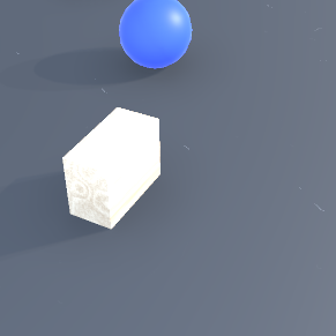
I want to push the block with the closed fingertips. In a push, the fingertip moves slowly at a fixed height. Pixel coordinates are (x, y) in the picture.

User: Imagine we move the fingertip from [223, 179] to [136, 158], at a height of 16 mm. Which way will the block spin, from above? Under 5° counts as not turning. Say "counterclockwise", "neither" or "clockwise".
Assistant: counterclockwise
